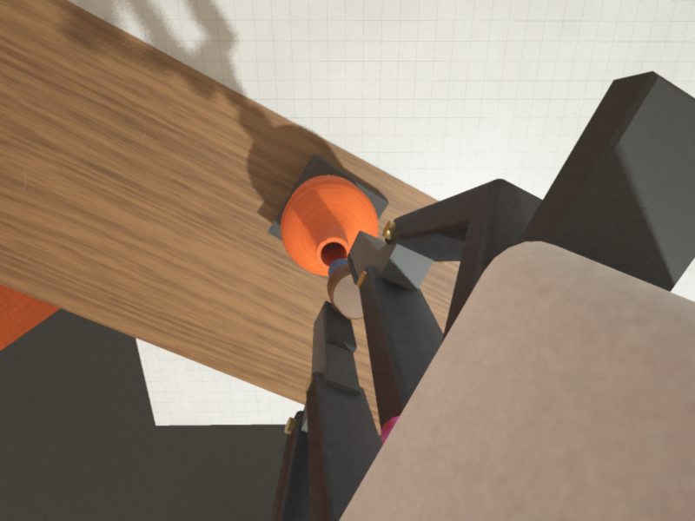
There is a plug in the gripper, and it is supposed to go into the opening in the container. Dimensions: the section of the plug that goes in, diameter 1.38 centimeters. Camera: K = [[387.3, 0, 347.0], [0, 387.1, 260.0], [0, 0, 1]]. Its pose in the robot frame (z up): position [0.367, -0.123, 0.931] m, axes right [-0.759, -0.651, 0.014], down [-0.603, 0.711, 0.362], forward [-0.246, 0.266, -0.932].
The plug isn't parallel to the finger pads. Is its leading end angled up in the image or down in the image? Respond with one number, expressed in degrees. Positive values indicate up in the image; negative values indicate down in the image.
-6
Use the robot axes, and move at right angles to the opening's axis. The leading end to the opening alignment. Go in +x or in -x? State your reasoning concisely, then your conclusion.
Move right ≈ -2.5 mm, along [-0.65, -0.75, -0.07]
Move away from the camera ≈ -2.3 mm, along [-0.76, 0.65, 0.08]
x: -2.5 × -0.65 + -2.3 × -0.76 = 3.4 mm
Answer: +x
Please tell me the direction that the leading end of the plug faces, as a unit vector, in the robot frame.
[-0.01, 0.22, -0.98]
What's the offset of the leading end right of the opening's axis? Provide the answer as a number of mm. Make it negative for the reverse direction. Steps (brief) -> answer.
Leading end at x=341, y=272, opening at x=333, y=254
Gap along the axis ≈ 25.1 mm
Pushed straight in, it lands at x=339, y=258
Its miss has a component of 4.7 px right
Scale that way ≈ 1.87 px/mm
Offset = 4.7 / 1.87 = 2.5 mm
Answer: 2.5
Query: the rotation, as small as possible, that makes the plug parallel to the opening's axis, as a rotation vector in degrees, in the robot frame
[-6, 0, 0]
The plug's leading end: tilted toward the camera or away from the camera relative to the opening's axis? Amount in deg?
Away, 4°
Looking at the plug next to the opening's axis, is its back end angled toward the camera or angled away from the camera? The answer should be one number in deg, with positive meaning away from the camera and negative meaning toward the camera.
-4
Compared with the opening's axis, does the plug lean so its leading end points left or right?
Left
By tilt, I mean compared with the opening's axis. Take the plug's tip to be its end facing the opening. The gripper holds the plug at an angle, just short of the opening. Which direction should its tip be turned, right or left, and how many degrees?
Right, 5 degrees
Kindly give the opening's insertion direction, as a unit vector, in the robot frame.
[-0.02, 0.11, -0.99]
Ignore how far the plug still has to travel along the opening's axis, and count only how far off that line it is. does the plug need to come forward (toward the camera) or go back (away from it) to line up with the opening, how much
forward, 2.3 mm
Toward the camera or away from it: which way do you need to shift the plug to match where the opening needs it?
Toward
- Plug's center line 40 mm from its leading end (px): x=356, y=295
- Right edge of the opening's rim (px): x=346, y=252
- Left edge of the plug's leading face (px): x=328, y=274
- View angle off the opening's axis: 15°
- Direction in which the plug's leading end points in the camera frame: [-0.15, -0.19, 0.97]
